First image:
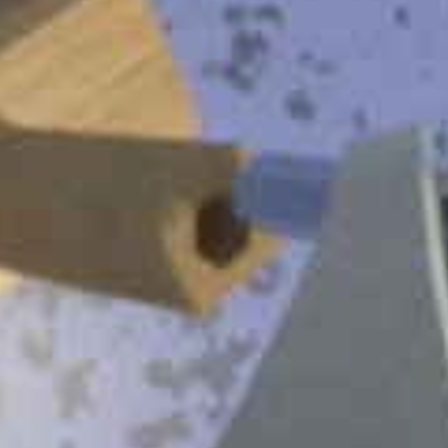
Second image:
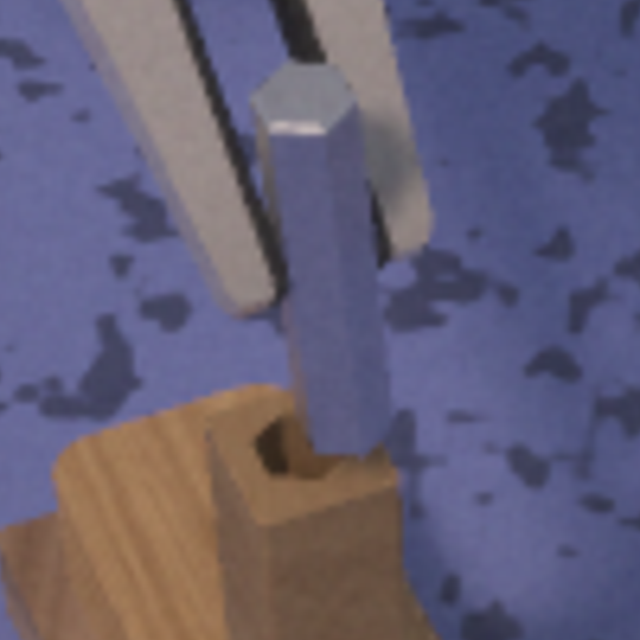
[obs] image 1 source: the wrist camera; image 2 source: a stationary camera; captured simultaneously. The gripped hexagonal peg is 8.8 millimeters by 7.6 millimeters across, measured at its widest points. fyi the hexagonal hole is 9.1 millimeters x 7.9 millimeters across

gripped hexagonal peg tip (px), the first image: (256, 191)
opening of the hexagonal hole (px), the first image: (222, 229)
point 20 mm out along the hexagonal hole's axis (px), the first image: (357, 247)
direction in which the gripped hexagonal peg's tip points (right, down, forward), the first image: [-0.79, 0.03, 0.61]
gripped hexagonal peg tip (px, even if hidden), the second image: (345, 424)
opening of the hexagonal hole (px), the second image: (301, 445)
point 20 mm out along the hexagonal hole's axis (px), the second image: (288, 282)
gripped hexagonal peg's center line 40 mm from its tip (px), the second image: (304, 97)
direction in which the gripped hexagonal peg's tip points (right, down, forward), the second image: [0.09, 0.56, 0.82]
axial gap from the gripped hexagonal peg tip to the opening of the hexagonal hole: 4.3 mm
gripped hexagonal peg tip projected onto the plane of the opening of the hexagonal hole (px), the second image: (347, 458)
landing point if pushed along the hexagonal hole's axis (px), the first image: (229, 189)
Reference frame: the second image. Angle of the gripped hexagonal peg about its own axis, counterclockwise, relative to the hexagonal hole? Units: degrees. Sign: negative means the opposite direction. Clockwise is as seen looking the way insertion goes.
-1.4
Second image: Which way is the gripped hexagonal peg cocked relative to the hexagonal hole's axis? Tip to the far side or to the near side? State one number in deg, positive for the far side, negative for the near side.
3.8
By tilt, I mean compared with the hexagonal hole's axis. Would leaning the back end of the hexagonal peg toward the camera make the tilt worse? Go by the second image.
Yes
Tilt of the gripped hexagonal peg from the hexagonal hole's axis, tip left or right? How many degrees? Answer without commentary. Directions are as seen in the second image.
right, 2.5 degrees
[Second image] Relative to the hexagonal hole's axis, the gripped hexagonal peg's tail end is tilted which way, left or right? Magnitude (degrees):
left, 2.5 degrees
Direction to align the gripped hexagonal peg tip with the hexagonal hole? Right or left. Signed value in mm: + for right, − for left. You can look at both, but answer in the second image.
-4.1
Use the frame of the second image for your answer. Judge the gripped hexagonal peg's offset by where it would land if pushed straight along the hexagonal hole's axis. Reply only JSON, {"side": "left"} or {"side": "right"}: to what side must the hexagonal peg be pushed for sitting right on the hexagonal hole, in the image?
{"side": "left"}
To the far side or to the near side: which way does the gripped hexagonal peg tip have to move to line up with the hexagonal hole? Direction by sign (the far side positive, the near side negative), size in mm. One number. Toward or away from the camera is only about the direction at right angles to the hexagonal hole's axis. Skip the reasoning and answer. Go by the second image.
1.9
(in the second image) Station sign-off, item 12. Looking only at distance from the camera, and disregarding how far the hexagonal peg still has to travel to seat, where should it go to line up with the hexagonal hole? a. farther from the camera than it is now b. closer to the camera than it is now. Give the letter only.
a
